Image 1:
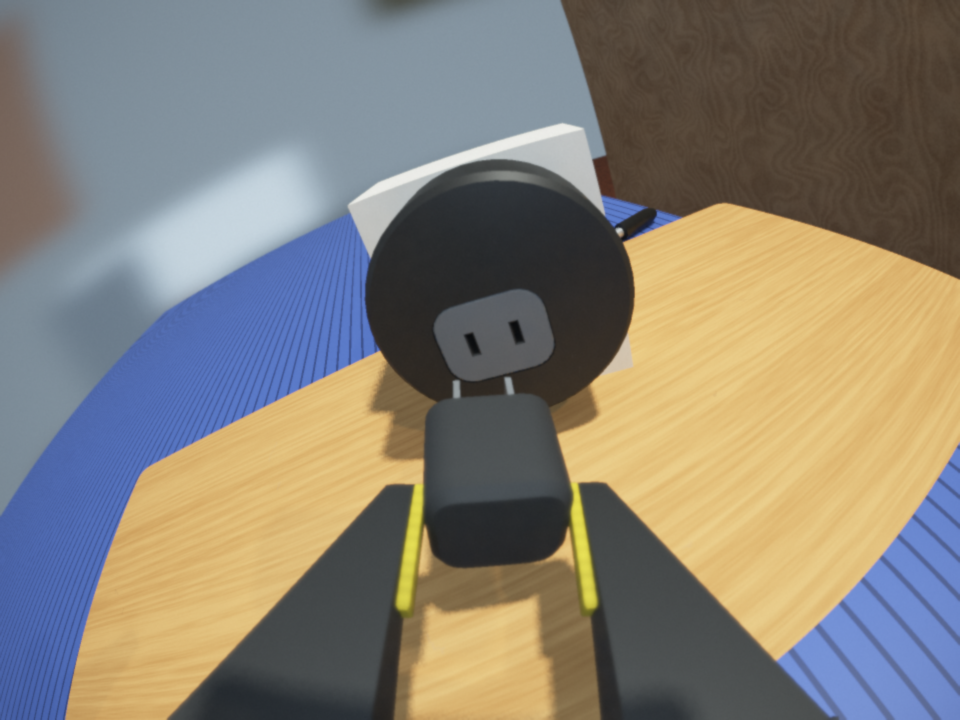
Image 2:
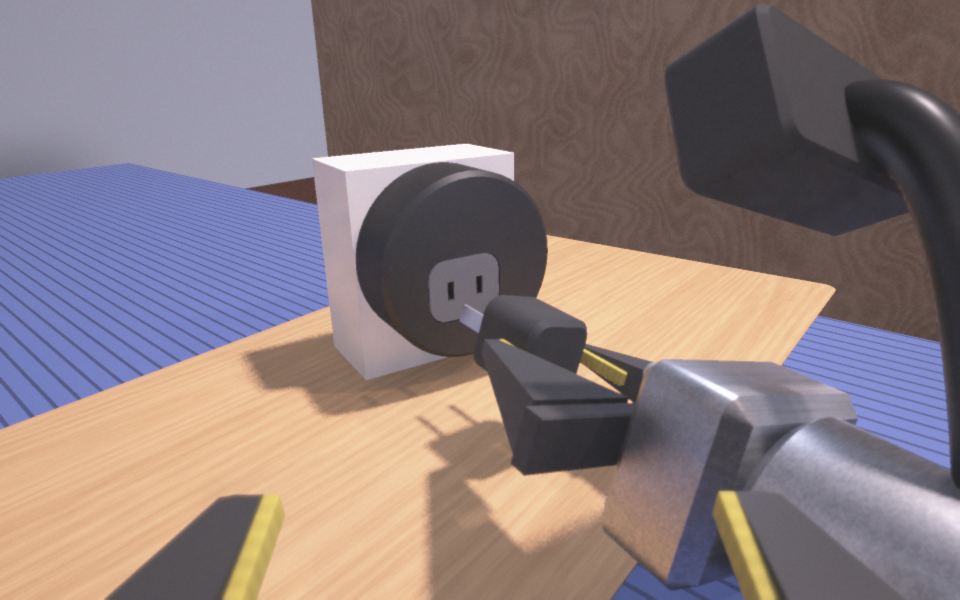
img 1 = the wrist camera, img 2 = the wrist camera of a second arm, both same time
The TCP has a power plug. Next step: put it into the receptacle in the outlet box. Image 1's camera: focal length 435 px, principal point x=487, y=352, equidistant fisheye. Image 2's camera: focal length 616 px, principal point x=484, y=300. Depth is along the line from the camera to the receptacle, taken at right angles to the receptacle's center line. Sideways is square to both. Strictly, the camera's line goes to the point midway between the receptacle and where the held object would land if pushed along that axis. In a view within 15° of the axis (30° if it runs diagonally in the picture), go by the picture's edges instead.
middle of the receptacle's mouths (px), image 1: x=494, y=338
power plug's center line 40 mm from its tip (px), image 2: x=549, y=355
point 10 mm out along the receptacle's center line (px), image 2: x=478, y=295
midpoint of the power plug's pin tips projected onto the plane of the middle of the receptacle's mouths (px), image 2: x=455, y=300
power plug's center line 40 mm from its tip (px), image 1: x=498, y=520
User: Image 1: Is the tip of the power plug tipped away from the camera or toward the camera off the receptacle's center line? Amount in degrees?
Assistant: toward, 1 deg
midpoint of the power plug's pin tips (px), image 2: x=476, y=312
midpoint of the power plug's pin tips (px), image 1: x=482, y=388
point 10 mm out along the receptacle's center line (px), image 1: x=494, y=358
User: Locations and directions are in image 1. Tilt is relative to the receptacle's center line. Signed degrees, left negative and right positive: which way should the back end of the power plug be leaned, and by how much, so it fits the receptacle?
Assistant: -5°
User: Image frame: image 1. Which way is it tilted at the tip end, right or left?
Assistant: left
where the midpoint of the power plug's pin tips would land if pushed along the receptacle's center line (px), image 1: x=483, y=354
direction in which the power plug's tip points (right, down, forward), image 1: [-0.08, -0.55, 0.83]
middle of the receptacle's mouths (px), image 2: x=465, y=287
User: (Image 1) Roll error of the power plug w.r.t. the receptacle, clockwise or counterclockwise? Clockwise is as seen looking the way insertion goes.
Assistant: clockwise
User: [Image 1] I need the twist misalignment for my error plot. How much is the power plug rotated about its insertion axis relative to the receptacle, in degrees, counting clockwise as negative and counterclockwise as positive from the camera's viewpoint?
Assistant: -17°
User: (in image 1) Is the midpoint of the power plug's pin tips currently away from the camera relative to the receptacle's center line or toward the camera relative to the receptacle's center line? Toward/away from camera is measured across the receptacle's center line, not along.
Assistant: away
